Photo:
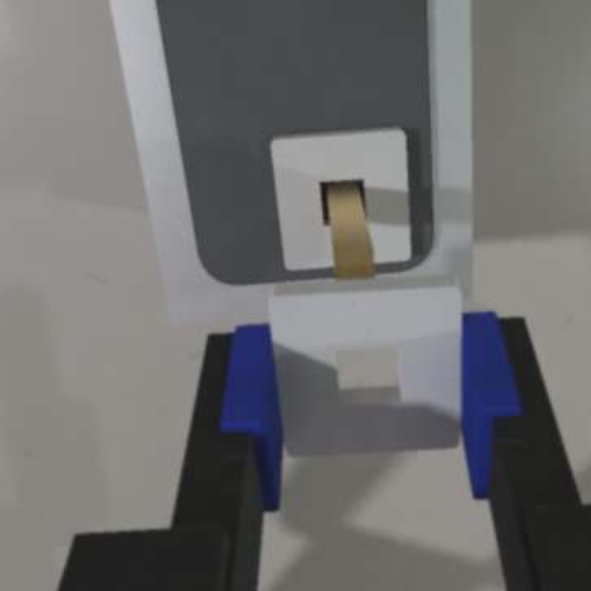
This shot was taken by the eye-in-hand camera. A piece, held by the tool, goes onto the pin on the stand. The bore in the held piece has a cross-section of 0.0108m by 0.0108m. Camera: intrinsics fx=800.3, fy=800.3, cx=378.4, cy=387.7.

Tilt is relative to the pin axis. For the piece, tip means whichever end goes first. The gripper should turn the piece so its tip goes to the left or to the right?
So the tip goes to the left.
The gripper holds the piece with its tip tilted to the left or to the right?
The tip is tilted to the right.
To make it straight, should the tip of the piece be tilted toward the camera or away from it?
The tip should be tilted 3° away from the camera.
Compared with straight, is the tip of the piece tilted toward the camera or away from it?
The tip is tilted 3° toward the camera.
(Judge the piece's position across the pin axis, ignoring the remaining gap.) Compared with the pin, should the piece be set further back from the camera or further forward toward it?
Further forward
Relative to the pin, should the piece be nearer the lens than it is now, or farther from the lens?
Nearer
